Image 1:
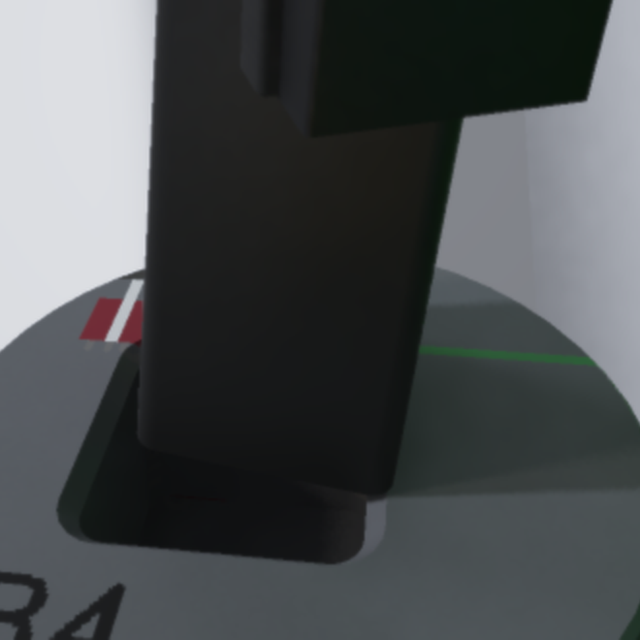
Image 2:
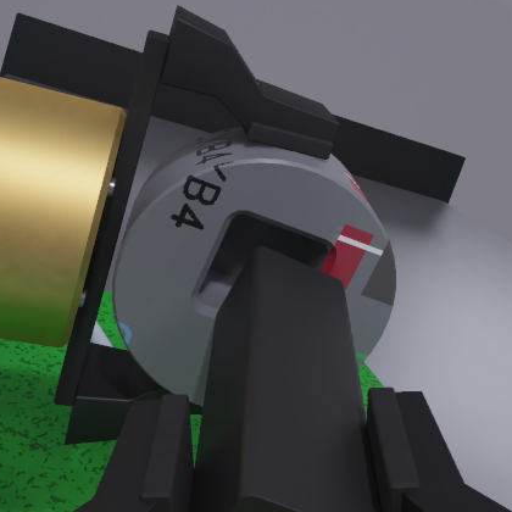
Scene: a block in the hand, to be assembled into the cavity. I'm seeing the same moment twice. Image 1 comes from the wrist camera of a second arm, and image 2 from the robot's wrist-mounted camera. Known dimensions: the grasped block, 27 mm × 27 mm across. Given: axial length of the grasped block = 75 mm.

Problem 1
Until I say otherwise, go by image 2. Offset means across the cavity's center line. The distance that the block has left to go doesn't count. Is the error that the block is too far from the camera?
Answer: Yes
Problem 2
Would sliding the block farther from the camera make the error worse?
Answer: Yes
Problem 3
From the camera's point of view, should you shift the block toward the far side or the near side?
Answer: The near side
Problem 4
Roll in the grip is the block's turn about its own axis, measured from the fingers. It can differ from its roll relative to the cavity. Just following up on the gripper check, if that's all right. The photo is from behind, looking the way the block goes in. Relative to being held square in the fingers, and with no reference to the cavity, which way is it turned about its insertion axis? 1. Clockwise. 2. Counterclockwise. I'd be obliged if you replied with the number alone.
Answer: 1
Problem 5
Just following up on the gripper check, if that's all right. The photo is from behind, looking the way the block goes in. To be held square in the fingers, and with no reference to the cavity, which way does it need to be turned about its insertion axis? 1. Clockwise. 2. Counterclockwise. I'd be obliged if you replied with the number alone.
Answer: 2
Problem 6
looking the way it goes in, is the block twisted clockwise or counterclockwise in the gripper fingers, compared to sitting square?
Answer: clockwise
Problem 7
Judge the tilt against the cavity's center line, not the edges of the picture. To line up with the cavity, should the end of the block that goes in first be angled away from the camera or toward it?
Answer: away
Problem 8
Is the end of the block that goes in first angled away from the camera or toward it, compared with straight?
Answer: toward
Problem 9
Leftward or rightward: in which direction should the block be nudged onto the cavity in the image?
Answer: Leftward
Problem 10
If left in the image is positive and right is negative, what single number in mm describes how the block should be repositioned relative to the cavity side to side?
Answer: +2.9 mm
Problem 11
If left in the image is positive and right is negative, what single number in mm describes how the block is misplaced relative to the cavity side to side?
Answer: -2.9 mm
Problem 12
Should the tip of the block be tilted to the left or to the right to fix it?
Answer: The tip should be tilted to the left.
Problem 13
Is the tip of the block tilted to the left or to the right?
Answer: The tip is tilted to the right.
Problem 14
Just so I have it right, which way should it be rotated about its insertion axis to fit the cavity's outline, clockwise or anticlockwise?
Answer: Anticlockwise
